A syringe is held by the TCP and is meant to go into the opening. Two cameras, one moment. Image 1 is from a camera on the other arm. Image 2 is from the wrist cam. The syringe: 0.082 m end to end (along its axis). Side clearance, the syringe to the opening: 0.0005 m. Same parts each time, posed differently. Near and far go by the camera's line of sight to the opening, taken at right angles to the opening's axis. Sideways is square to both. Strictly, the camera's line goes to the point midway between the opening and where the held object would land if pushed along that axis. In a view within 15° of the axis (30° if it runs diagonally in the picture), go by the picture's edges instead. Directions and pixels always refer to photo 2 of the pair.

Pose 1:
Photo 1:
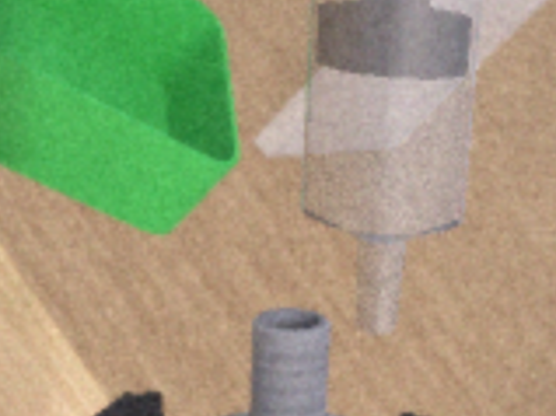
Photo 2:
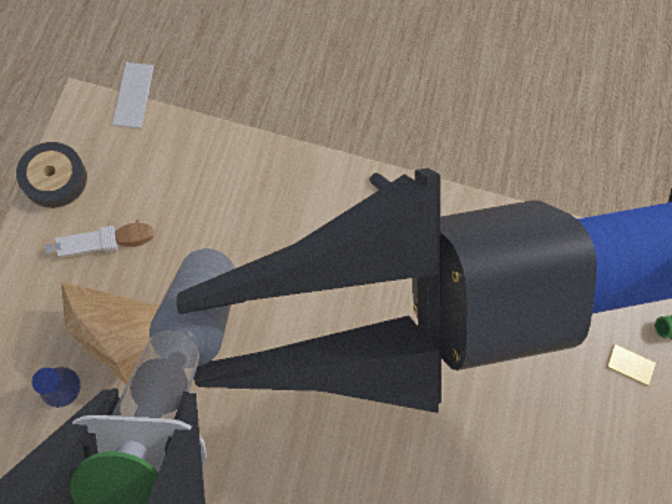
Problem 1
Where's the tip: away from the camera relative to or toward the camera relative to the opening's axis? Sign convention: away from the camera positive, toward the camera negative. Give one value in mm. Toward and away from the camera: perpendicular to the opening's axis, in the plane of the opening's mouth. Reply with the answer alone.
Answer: -11.2
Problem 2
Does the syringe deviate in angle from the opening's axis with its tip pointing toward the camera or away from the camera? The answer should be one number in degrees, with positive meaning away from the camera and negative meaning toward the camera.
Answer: 0
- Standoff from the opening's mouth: 1.5 mm

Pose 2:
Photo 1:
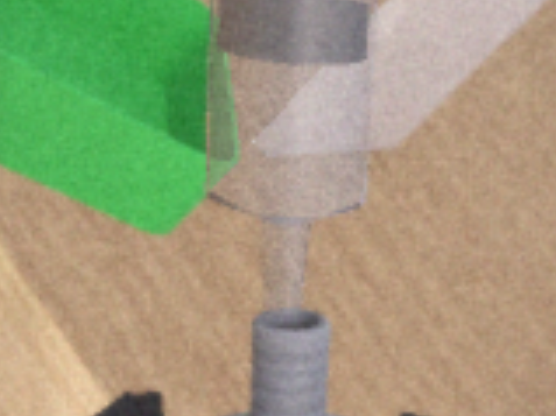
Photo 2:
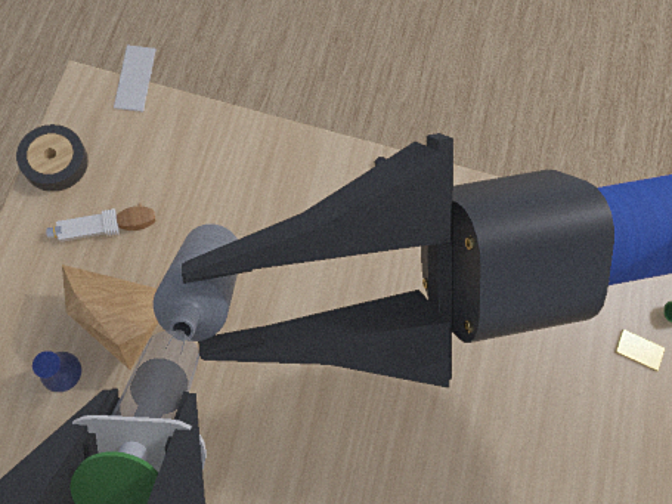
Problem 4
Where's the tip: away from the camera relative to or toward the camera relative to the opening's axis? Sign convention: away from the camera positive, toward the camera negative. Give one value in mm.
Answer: 1.8
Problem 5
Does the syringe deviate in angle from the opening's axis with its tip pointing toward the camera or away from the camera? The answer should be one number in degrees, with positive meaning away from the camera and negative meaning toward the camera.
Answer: 0
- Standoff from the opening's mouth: 1.0 mm
